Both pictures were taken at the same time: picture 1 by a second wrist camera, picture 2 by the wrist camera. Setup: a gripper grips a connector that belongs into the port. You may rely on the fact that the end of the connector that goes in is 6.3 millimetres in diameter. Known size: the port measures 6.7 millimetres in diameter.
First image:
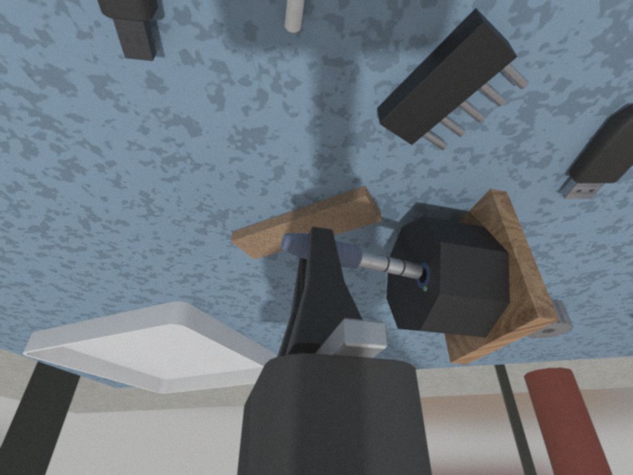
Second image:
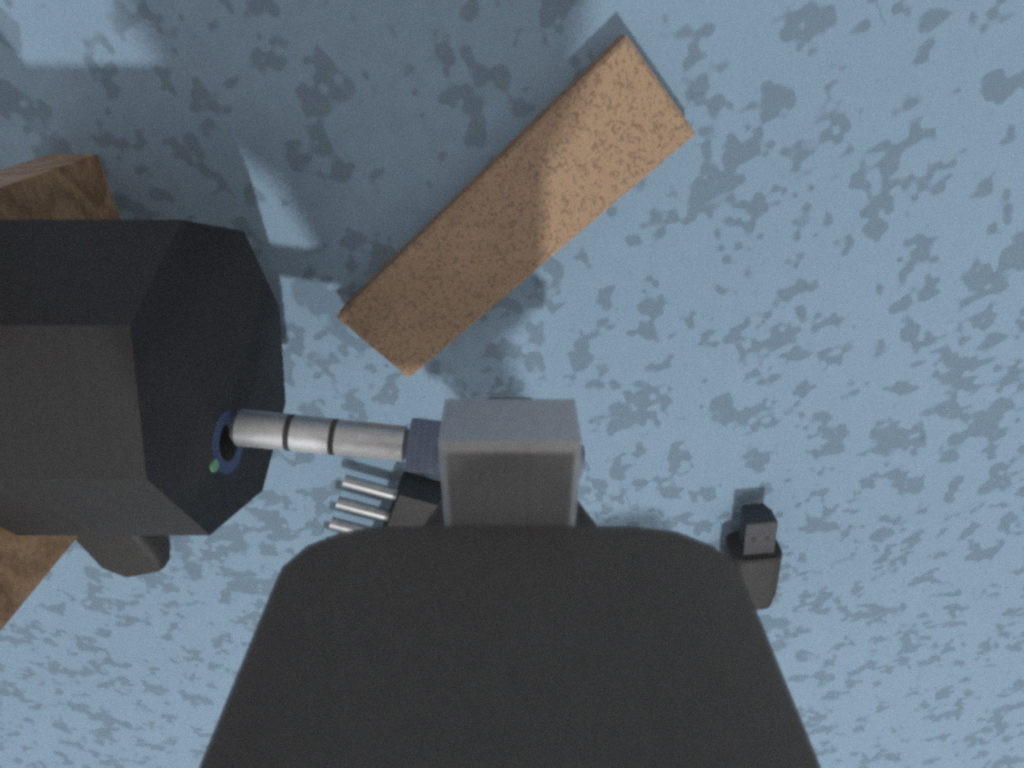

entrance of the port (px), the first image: (422, 275)
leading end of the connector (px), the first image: (419, 271)
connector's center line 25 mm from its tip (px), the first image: (367, 260)
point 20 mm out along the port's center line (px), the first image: (378, 269)
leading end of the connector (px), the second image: (234, 426)
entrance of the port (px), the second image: (228, 442)
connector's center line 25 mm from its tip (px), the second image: (380, 441)
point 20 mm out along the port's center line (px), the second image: (346, 442)
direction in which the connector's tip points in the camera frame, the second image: [-0.99, -0.11, -0.07]
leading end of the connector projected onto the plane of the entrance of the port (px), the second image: (232, 426)
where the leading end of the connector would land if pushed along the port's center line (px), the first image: (420, 271)
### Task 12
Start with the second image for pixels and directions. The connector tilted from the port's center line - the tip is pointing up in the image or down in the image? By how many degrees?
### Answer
6 deg up
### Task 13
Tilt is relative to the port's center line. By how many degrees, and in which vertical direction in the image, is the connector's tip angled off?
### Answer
6° up
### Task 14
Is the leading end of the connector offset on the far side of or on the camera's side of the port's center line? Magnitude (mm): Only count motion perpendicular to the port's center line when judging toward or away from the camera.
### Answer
1.1 mm to the far side
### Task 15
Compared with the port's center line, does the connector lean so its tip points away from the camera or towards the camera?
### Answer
towards
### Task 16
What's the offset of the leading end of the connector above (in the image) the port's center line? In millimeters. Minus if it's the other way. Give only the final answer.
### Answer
+2.6
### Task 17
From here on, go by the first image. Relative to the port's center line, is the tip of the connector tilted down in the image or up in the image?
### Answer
down
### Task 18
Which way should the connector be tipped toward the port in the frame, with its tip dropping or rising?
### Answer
rising
